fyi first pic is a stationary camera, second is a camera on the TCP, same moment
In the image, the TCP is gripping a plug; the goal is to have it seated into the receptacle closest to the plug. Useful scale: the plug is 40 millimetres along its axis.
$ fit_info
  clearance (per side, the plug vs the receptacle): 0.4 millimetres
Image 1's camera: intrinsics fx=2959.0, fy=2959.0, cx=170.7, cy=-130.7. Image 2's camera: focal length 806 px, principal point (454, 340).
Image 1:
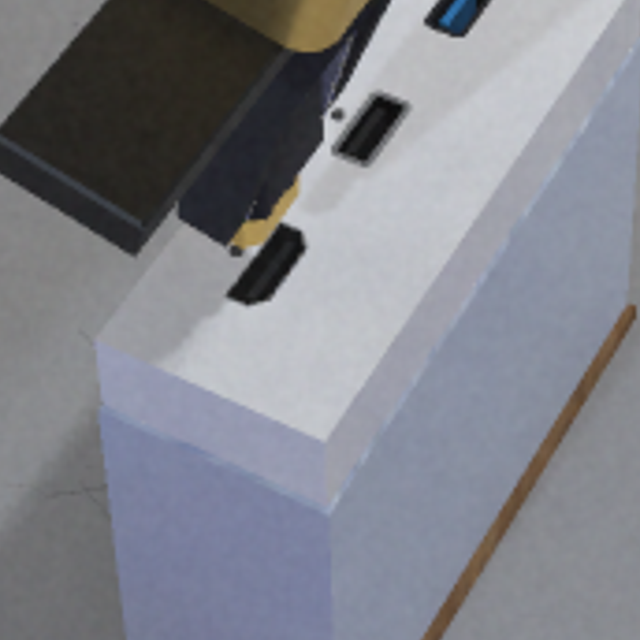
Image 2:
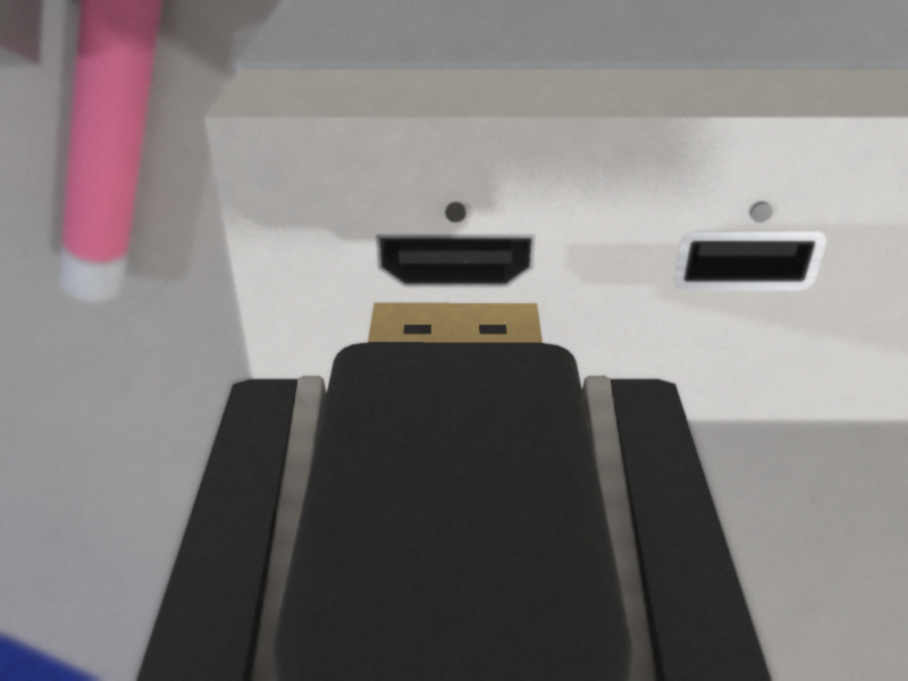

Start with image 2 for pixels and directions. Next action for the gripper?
It's lined up and straight, so slide it straight in.
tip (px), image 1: (267, 213)
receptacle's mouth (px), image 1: (270, 266)
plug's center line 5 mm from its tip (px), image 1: (265, 188)
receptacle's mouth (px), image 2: (455, 261)
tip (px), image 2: (455, 322)
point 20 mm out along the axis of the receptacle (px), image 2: (455, 387)
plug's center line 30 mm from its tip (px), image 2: (452, 617)
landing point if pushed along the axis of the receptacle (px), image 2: (455, 260)
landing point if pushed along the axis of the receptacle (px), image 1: (270, 266)

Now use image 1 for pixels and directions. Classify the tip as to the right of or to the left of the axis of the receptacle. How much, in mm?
left, 0.1 mm
